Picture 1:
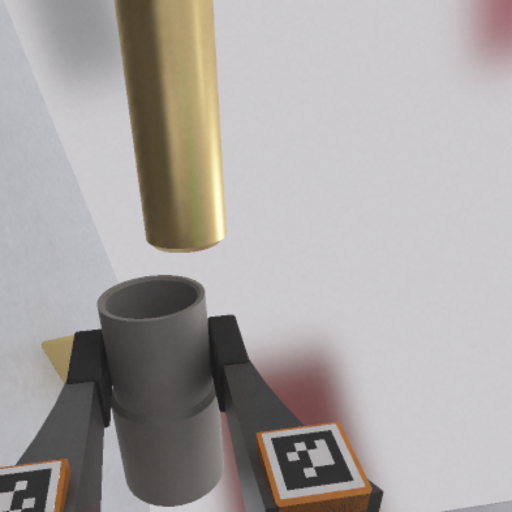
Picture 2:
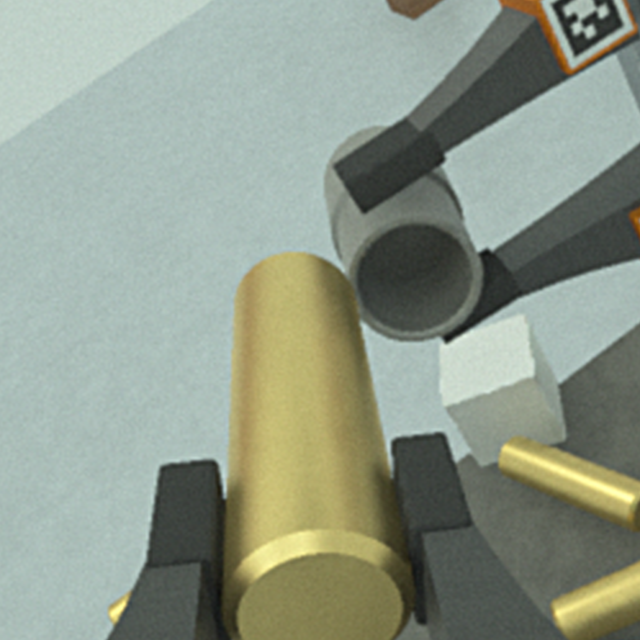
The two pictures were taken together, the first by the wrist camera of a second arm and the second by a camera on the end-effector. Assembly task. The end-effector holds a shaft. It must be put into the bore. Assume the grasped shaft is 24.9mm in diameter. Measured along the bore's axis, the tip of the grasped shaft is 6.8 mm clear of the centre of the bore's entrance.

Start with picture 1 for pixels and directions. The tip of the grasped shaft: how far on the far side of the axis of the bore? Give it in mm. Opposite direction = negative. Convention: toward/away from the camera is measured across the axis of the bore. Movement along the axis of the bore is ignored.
23.0
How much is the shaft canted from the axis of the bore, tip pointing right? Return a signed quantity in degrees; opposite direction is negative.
0
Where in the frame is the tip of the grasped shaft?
(187,241)
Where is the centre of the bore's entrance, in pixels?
(151,295)
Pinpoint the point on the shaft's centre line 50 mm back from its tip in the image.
(169,61)
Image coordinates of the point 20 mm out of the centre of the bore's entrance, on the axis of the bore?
(141,224)
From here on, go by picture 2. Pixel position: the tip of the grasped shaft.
(295,304)
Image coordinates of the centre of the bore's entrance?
(415,281)
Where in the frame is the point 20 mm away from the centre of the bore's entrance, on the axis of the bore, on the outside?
(429,323)
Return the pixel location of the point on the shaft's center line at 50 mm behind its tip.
(306,436)
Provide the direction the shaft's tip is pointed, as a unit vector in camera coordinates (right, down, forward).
[-0.17, -0.54, 0.83]
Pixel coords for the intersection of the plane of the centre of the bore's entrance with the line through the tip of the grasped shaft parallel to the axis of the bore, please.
(294,290)
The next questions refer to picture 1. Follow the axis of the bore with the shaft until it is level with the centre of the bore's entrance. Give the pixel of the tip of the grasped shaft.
(188,261)
